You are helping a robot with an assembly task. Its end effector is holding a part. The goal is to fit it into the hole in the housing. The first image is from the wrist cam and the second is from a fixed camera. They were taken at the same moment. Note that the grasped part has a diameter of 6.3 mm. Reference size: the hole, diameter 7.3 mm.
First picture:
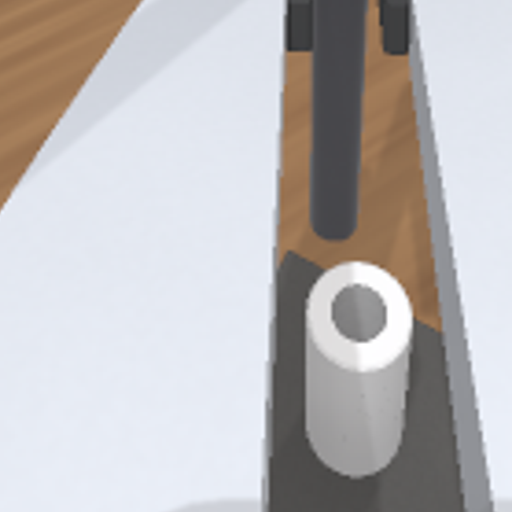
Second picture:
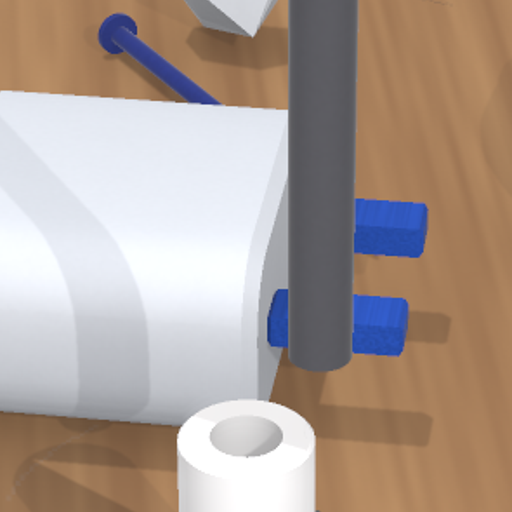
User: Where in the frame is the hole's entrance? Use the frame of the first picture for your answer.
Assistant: (359, 312)

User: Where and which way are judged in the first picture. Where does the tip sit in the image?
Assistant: (333, 218)

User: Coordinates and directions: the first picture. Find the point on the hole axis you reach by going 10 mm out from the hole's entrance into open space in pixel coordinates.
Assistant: (361, 267)

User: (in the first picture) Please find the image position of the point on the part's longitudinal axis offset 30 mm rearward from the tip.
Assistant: (338, 63)

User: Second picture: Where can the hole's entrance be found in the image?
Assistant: (246, 436)

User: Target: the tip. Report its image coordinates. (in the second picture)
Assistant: (320, 354)

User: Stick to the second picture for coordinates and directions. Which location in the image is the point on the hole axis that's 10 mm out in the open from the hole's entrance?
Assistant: (245, 351)

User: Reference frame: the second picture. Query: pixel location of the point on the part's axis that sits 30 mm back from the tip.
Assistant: (322, 76)

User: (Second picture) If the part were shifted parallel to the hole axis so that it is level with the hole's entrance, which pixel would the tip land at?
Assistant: (319, 437)

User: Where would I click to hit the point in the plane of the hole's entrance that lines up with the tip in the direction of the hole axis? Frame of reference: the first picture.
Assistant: (332, 262)

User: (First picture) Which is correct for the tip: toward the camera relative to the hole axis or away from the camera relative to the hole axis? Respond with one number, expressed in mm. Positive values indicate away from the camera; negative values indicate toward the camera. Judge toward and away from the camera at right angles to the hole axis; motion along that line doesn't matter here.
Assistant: +6

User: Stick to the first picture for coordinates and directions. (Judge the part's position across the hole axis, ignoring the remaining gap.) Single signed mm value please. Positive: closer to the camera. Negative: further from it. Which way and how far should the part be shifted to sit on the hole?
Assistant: 6

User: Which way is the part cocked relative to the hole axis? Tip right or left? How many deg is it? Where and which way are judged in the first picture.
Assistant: 0°

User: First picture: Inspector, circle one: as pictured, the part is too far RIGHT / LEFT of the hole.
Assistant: Left

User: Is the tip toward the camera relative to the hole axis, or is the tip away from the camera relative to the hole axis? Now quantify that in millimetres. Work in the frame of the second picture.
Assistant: 0 mm
